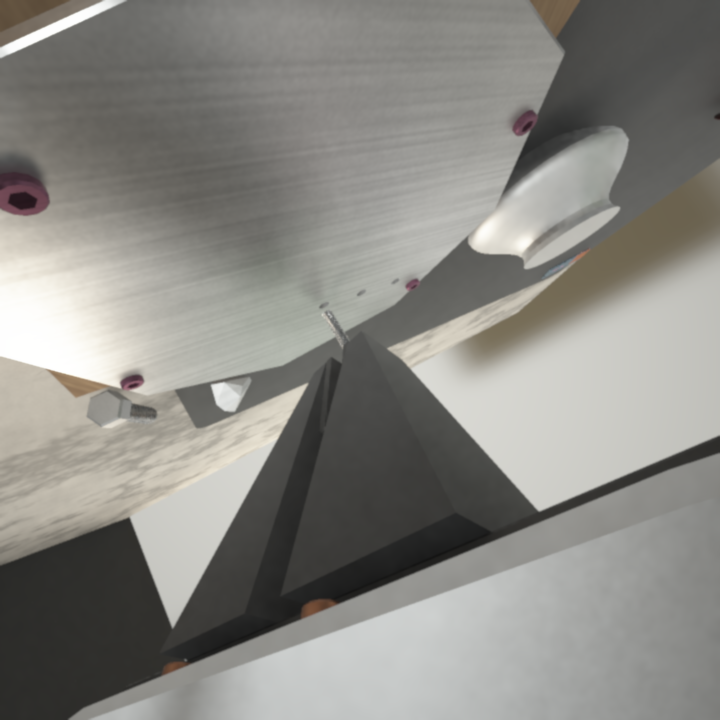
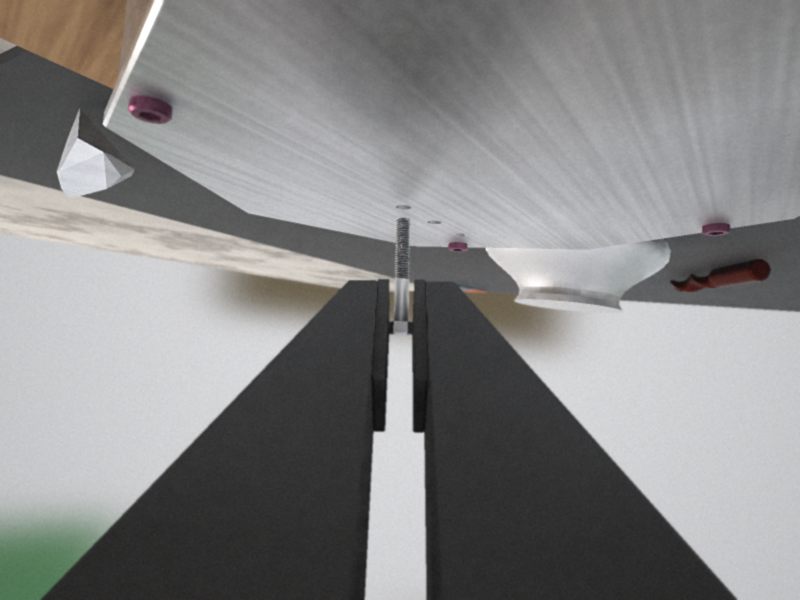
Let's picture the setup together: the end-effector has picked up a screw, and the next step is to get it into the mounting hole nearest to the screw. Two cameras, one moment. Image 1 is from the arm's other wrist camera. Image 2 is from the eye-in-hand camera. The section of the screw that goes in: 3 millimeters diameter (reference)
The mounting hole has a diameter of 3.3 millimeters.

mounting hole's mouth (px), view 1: (324, 305)
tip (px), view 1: (326, 312)
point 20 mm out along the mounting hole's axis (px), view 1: (357, 363)
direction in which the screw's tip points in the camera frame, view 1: [-0.51, -0.82, 0.26]
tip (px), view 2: (403, 218)
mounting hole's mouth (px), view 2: (403, 207)
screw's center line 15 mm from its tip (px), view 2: (401, 292)
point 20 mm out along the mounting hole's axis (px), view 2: (398, 304)
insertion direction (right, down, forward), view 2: [0.05, -0.99, 0.10]
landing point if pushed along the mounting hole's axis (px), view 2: (403, 206)
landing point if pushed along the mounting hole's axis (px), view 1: (322, 305)
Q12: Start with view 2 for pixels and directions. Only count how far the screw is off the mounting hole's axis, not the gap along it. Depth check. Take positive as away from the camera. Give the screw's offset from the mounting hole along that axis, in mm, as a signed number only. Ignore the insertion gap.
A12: -0.7
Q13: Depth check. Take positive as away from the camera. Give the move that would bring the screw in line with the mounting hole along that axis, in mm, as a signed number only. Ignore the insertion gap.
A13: +0.7
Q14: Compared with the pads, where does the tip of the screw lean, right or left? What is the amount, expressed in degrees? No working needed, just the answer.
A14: 0.0°
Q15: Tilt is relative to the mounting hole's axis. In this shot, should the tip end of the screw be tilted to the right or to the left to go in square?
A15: It should be tilted to the right.
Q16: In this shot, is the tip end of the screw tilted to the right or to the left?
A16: It's tilted to the left.
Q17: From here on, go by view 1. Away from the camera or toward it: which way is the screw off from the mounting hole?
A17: toward
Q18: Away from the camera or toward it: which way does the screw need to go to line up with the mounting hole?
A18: away
